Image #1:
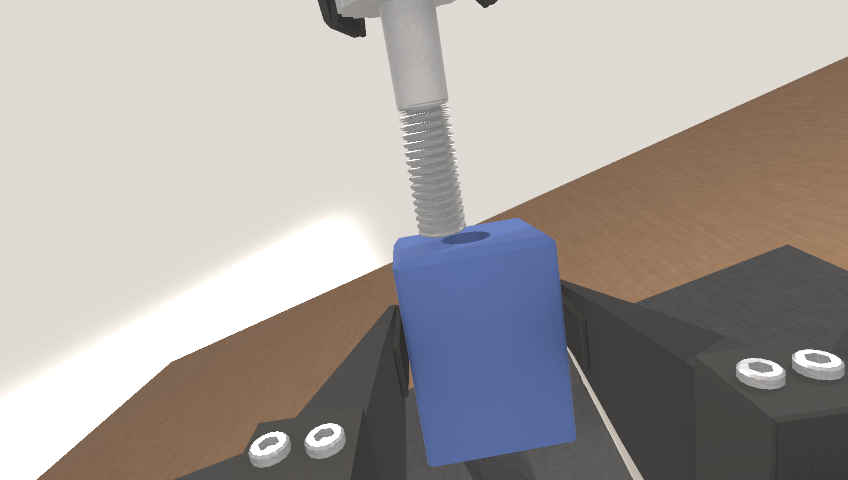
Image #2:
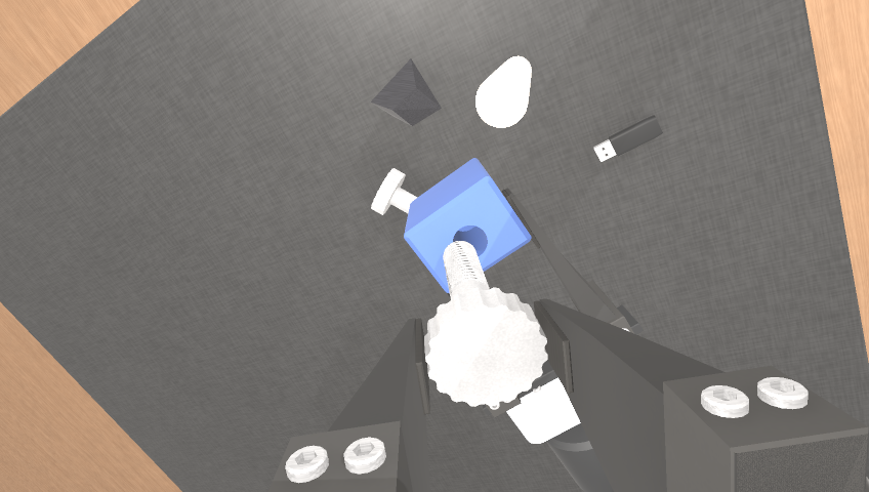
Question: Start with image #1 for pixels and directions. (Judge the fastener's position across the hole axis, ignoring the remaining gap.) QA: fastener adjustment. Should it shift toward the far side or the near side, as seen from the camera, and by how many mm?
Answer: Far side, 2.0 mm
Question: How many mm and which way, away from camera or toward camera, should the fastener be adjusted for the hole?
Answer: 2.0 mm away from the camera.
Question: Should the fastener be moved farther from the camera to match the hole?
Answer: Yes
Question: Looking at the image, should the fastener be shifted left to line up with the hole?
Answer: No
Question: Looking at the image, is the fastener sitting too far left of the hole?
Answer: Yes
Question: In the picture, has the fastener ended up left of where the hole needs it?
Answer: Yes
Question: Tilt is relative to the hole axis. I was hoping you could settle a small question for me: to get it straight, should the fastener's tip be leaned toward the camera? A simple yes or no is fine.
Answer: Yes
